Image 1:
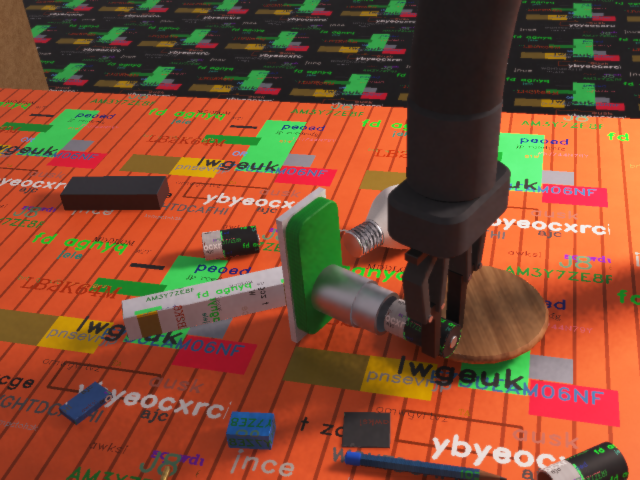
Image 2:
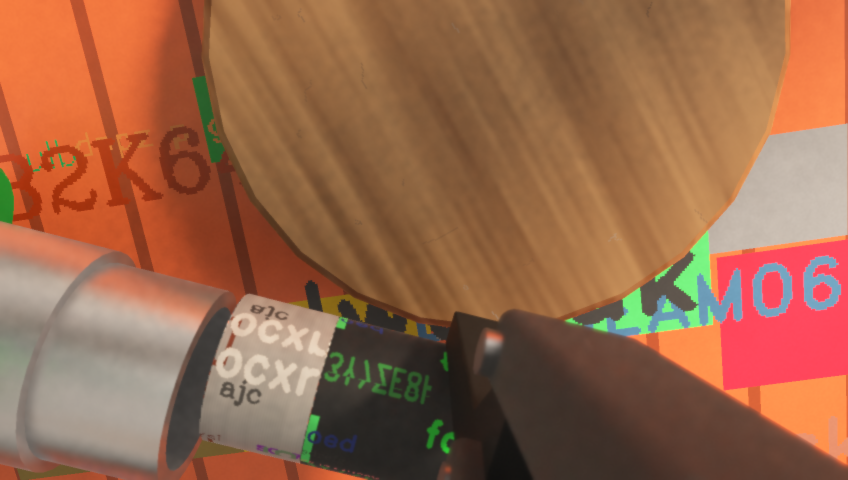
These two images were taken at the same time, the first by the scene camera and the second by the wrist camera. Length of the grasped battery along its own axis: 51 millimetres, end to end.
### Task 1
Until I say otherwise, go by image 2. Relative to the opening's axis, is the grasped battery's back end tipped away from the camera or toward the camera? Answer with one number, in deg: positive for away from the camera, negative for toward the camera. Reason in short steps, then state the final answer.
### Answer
If it were straight, the grasped battery would be seen about 79° from end-on
It's seen about 79° from end-on
Its back end leans 79 - 79 = 0°
Final answer: 0
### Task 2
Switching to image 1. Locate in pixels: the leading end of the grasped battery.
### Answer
(393, 314)
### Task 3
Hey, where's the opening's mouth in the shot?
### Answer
(387, 314)
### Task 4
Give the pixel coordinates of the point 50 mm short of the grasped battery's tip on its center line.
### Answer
(452, 341)
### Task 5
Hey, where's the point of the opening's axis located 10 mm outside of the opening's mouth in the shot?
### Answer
(398, 319)
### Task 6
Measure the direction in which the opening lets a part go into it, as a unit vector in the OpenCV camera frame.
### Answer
[-0.79, -0.31, 0.53]
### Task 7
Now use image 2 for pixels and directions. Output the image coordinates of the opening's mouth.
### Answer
(201, 386)
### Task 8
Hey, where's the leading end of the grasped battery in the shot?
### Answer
(226, 364)
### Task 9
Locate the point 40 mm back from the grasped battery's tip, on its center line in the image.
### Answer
(445, 418)
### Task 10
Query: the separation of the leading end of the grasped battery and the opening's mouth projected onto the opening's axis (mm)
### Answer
2.9 mm
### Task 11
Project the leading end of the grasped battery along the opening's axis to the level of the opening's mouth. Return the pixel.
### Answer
(210, 360)
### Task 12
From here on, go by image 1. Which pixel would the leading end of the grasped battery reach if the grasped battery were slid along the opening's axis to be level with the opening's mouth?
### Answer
(390, 313)
